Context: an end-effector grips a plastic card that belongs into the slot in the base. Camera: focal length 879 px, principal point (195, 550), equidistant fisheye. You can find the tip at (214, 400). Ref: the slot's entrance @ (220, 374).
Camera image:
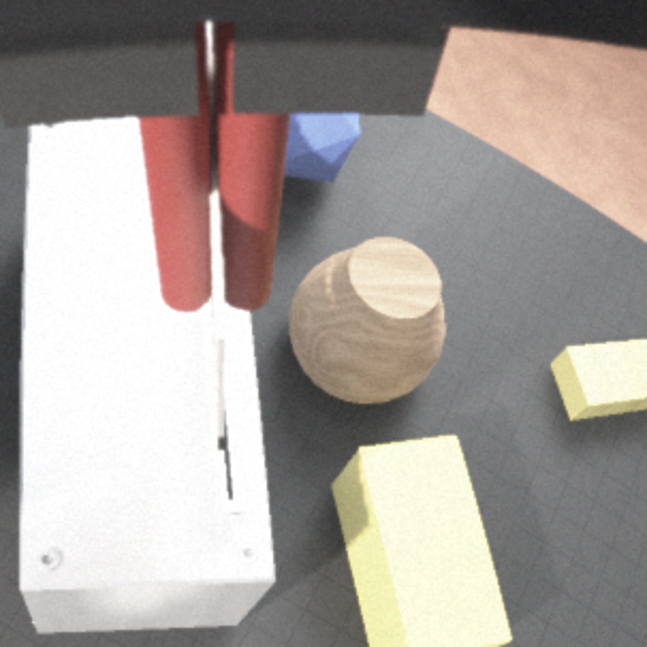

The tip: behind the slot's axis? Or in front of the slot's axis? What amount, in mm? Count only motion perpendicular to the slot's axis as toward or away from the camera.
in front, 8 mm

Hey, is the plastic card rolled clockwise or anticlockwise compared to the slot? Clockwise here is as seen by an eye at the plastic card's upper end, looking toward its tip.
clockwise

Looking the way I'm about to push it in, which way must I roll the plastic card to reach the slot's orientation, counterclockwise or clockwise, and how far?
Counterclockwise, 1.8°.

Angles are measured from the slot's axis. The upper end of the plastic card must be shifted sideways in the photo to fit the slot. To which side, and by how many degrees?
Right, 6.4°

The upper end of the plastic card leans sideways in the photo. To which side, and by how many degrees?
Left, 6.4°

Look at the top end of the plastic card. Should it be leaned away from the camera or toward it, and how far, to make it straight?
Away from the camera, 5.5 degrees
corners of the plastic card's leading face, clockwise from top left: (207, 286), (212, 286), (221, 527), (216, 527)
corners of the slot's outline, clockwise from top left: (208, 267), (214, 267), (233, 495), (227, 495)
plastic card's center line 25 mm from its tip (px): (213, 347)
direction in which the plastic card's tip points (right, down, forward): [0.02, 0.20, 0.98]
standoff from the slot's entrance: 4 mm
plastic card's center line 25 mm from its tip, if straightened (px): (233, 340)
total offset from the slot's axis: 8 mm
